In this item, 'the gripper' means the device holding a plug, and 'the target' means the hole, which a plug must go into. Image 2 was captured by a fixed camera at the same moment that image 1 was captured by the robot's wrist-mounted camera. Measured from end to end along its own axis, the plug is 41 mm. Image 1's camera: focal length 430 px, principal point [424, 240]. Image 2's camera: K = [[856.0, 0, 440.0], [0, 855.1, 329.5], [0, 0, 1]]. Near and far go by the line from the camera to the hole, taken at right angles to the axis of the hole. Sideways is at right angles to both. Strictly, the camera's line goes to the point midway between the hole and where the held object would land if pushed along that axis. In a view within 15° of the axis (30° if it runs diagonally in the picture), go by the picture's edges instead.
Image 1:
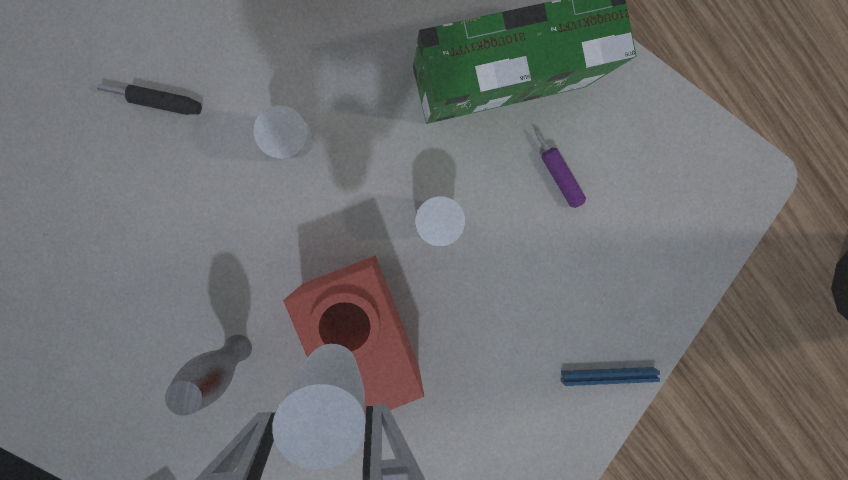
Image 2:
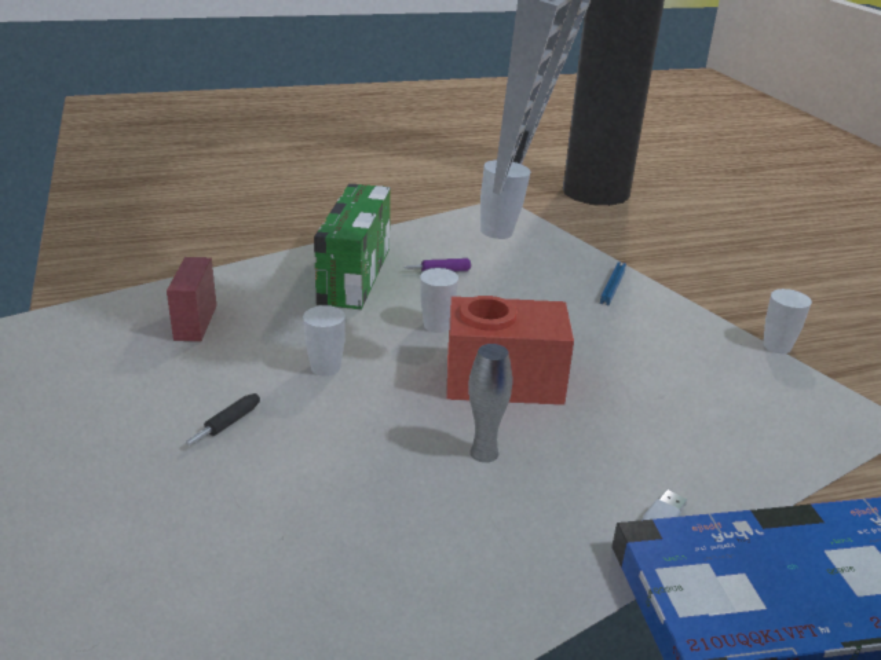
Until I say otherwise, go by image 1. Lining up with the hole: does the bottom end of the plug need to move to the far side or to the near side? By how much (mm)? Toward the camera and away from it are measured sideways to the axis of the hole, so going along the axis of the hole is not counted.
Near side, 0.5 mm
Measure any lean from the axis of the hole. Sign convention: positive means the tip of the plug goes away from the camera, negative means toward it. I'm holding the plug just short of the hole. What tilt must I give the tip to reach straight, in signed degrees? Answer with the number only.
3
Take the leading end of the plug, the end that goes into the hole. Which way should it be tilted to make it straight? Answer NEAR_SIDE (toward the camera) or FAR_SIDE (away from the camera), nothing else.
FAR_SIDE
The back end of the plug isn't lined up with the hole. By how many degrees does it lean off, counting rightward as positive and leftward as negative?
+4°
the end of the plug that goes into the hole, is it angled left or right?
left
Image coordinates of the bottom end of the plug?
[331, 367]
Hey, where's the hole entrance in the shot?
[344, 327]
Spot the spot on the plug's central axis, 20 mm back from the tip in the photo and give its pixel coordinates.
[326, 393]
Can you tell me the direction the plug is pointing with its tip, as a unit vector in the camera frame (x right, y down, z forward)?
[-0.13, -0.14, 0.98]
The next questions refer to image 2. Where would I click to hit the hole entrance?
[488, 308]
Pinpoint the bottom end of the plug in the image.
[496, 232]
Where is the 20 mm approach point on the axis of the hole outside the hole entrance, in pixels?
[490, 281]
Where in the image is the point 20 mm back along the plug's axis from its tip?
[501, 201]
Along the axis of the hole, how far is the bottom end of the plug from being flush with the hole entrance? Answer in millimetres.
53.8 mm
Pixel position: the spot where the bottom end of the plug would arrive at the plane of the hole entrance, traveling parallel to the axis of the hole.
[489, 308]
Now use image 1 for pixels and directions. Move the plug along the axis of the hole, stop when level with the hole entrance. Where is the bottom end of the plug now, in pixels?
[345, 328]
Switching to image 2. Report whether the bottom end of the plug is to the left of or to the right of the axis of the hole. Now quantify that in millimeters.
Right, 0.9 mm
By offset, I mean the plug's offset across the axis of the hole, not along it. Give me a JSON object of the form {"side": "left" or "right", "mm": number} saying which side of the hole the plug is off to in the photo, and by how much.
{"side": "right", "mm": 0.9}
